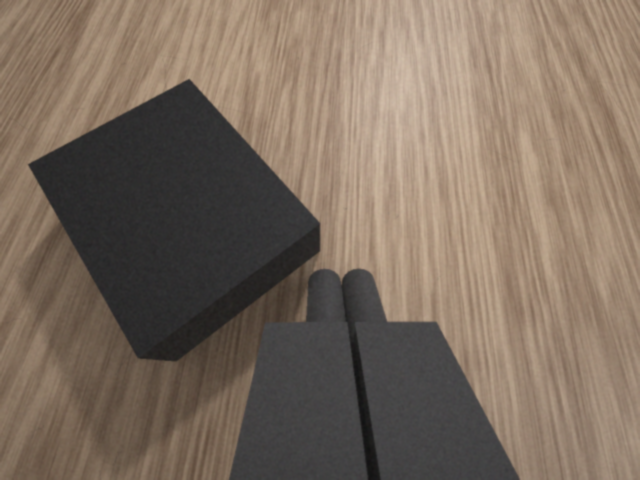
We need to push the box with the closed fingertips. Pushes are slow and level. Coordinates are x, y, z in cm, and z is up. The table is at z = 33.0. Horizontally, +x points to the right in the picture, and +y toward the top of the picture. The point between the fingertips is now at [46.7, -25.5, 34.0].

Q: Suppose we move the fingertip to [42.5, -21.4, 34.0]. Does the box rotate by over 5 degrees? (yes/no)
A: yes

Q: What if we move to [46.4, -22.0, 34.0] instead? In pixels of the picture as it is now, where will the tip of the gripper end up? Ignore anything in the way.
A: [332, 212]

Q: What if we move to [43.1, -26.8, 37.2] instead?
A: [230, 305]
